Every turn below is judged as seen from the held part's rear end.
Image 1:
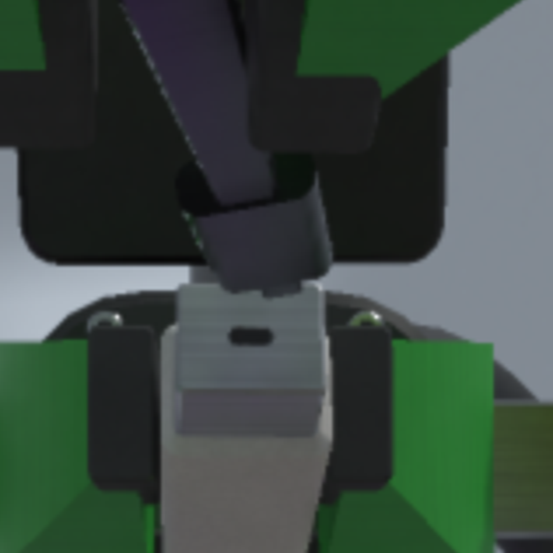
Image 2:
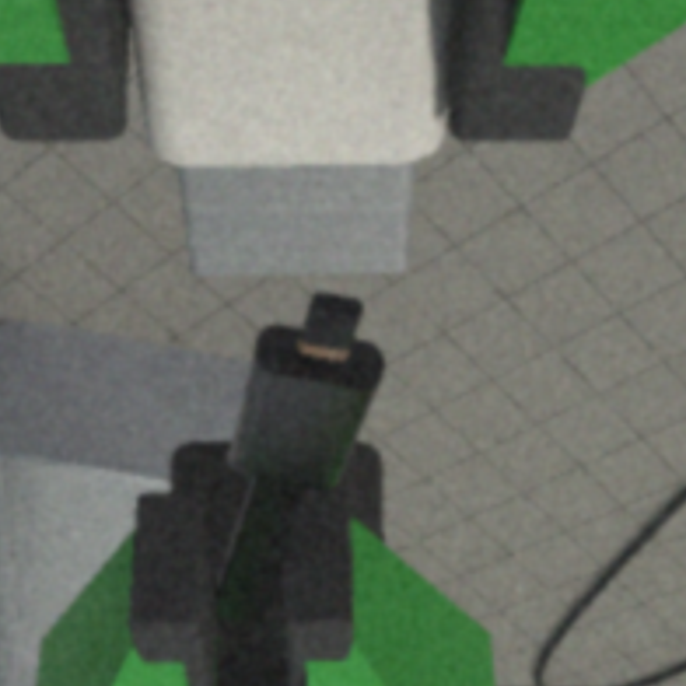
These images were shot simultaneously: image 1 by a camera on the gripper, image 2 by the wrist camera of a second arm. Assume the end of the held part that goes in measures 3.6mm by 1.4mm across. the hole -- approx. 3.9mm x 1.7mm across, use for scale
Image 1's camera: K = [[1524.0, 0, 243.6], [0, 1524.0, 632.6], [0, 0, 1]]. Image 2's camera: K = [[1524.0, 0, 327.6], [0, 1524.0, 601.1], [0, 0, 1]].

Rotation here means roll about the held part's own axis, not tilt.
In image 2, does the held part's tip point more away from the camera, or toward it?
toward
